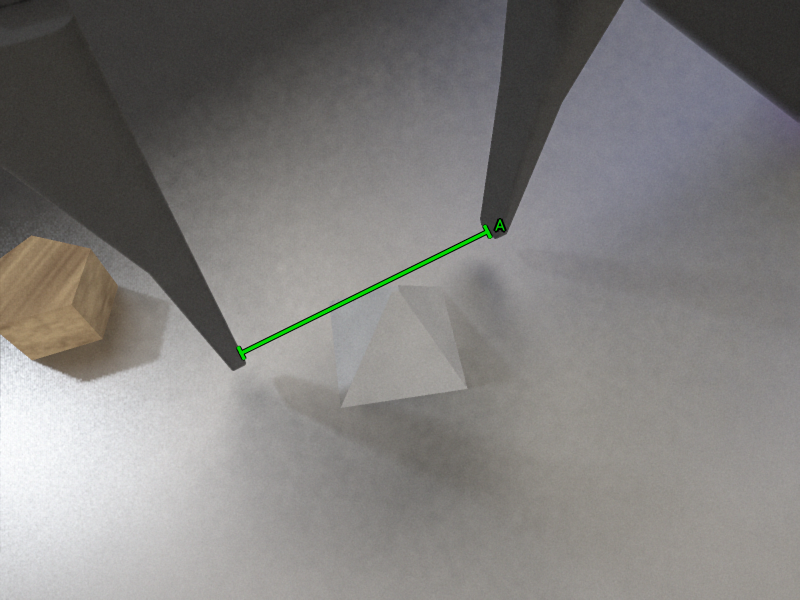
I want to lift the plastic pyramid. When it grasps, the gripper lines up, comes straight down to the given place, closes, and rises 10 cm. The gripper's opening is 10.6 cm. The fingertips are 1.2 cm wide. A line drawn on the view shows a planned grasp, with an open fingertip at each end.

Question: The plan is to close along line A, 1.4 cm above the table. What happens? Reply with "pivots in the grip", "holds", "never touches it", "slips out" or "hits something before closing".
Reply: slips out
